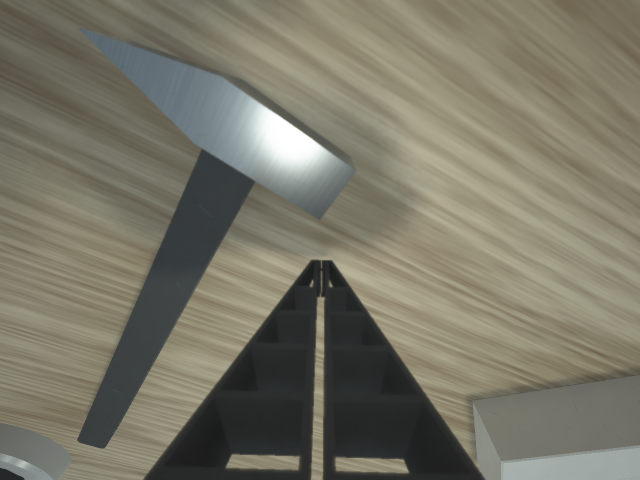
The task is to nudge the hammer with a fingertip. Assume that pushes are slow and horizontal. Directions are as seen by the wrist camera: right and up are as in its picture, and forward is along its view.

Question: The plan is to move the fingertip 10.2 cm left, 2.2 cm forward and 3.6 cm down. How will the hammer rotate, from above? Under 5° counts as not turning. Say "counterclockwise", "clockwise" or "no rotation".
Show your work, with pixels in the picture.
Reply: The push goes from (321, 267) to (129, 331).
In the picture, it goes mostly left.
The center of mass is at (229, 183).
The push's line passes below the center of mass.
Pushing left, below the center of mass, turns it clockwise.
Answer: clockwise
